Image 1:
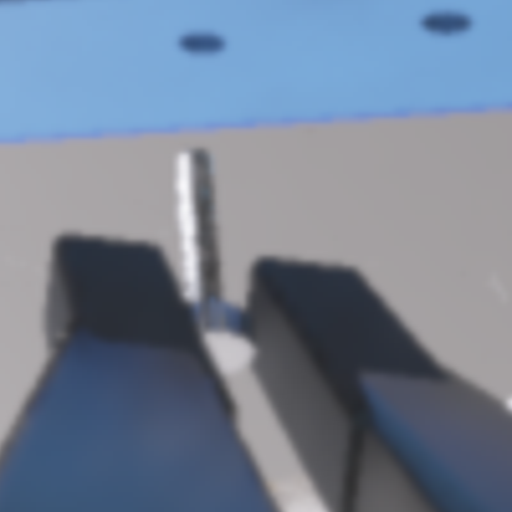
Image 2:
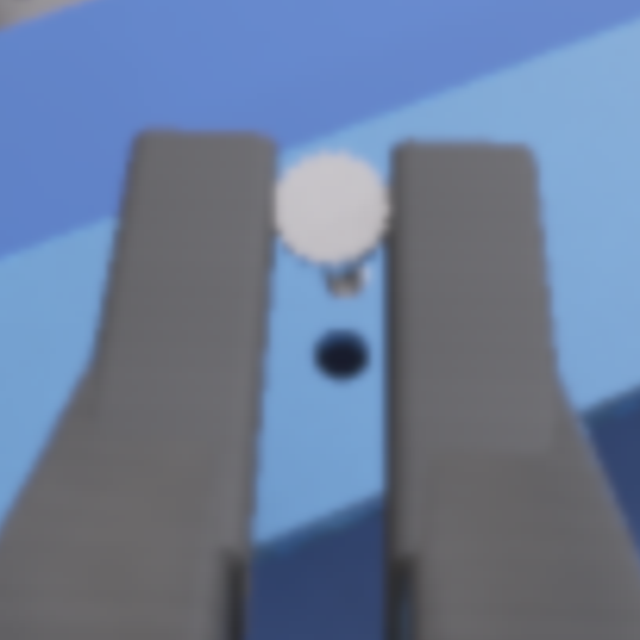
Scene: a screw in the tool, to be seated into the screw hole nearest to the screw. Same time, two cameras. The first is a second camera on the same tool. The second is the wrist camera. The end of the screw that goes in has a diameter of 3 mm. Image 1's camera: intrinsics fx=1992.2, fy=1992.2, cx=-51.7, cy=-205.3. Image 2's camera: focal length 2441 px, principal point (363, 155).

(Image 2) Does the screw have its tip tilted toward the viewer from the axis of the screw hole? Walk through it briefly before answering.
If it were straight, the screw would be seen about 24° from end-on
It's seen about 14° from end-on
Its tail end leans 24 - 14 = 10° toward the viewer, so its tip points away from the viewer
Answer: No
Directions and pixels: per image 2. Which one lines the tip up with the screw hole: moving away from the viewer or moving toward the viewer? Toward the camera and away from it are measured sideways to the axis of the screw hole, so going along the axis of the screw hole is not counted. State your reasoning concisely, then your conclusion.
Image 2: tip at (346, 279), screw hole at (341, 354)
Image 1: tip at (194, 156), screw hole at (202, 43)
Let g be the gap along the axis, d the offset away from image 2's camera, and s the offset to the right in image 2
s ≈ 0.0 mm
In image 2 it looks 5.2 mm out along the axis: 0.38 g + 0.92 d = 5.2
In image 1 it looks 9.6 mm out along the axis: 0.9 g + 0.43 d - 0.08 s = 9.6
Solving: g = 9.9 mm, d = 1.6 mm
Answer: Toward
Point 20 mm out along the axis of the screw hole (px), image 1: (194, 264)
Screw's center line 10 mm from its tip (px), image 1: (202, 261)
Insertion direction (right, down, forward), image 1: [0.10, -0.84, 0.54]
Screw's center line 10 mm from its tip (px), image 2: (337, 242)
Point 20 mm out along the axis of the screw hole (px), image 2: (348, 237)
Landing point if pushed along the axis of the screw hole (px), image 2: (342, 335)
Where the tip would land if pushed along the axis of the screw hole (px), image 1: (198, 50)
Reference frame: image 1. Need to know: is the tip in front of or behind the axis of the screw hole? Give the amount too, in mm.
1.5 mm behind
